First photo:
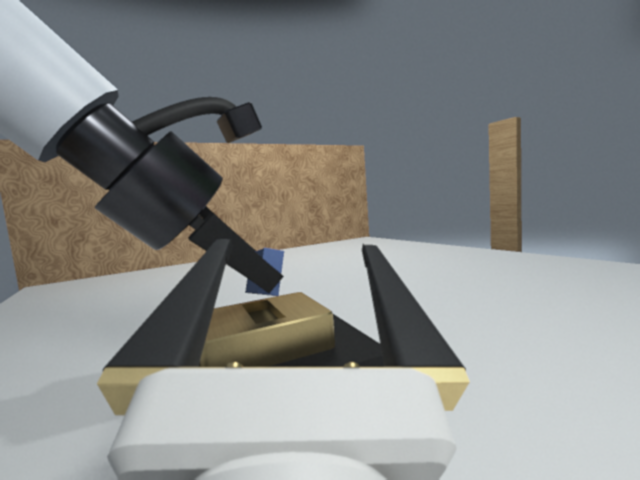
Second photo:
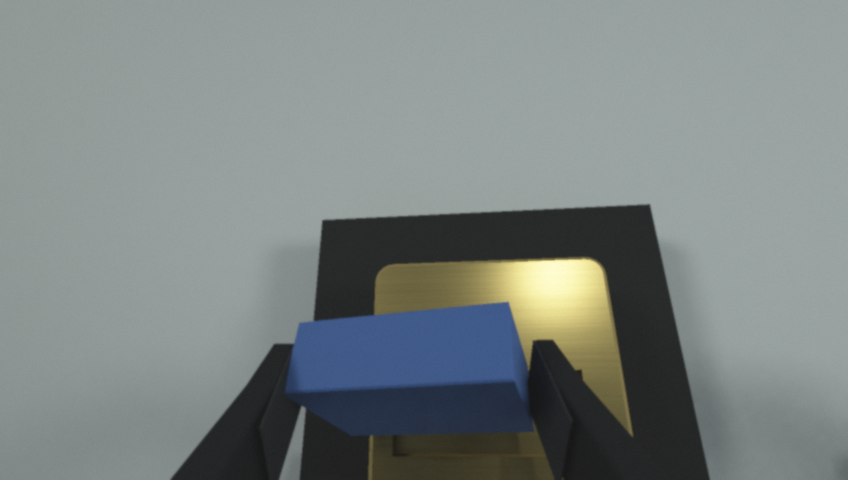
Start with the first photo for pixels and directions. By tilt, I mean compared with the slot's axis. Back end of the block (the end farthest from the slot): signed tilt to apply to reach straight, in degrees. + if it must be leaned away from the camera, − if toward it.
-15°
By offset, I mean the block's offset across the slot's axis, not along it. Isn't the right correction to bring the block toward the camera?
Yes
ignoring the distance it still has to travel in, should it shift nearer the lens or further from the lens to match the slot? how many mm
nearer the lens, 16.2 mm
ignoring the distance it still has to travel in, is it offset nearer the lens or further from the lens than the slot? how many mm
further from the lens, 16.2 mm
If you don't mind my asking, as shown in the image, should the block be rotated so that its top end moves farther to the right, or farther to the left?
Its top end should move 14° farther to the left.
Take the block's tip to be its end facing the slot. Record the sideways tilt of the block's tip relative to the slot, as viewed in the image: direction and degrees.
Left, 14°
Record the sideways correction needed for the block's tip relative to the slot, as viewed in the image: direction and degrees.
Right, 14°
